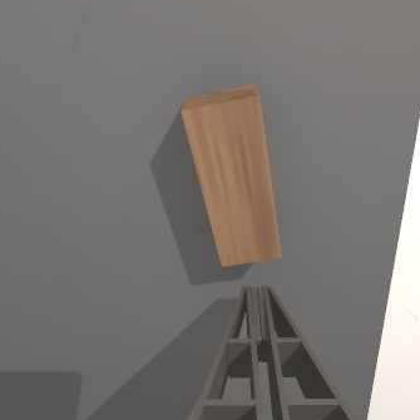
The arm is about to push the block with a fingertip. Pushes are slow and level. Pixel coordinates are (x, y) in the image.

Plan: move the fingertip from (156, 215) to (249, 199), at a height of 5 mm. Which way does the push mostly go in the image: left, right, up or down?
right

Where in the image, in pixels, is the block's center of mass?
(237, 183)

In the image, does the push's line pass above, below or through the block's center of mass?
Below it

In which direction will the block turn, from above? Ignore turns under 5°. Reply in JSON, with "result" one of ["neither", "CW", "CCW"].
{"result": "CCW"}
